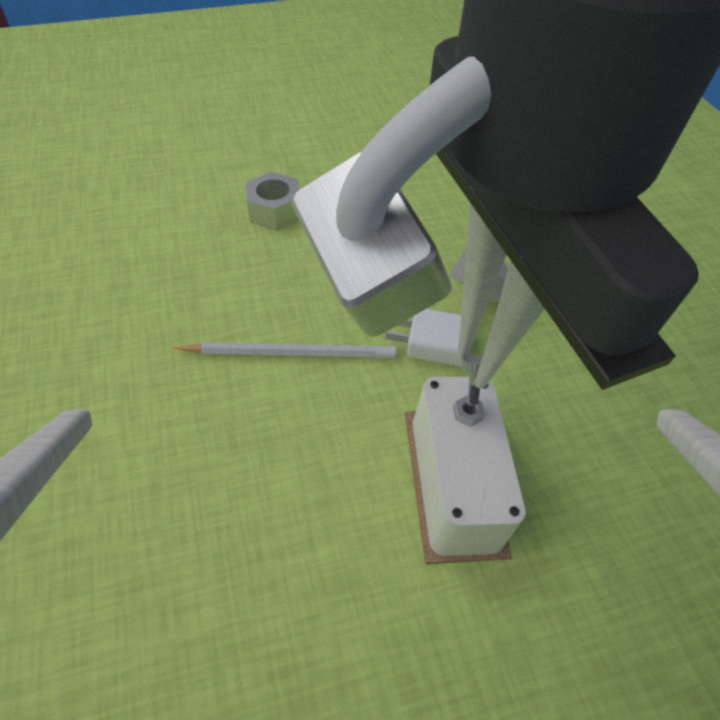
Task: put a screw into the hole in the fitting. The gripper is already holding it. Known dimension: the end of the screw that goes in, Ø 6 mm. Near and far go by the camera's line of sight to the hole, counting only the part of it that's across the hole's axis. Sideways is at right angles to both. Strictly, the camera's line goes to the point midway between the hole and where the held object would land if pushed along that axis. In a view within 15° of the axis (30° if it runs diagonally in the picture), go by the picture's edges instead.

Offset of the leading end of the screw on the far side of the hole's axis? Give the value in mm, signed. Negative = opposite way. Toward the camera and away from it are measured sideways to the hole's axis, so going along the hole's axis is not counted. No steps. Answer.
-0.2
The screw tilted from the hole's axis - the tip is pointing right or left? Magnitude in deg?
right, 15°
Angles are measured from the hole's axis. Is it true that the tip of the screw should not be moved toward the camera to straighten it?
Yes
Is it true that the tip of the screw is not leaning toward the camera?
No
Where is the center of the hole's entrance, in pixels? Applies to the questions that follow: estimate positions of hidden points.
[470, 407]
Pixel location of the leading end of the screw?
[472, 403]
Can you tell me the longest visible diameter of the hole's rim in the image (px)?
14 px
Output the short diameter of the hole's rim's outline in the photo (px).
11 px
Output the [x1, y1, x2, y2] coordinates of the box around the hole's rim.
[463, 402, 476, 413]
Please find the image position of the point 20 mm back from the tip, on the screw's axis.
[476, 365]
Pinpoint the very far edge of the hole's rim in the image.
[472, 402]
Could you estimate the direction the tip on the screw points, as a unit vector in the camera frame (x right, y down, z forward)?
[-0.03, 0.93, 0.36]
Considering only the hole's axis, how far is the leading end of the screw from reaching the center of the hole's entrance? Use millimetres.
4.5 mm
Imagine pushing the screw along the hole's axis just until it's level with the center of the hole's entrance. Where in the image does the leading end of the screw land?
[470, 408]
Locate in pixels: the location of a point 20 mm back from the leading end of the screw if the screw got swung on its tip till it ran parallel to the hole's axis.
[482, 379]
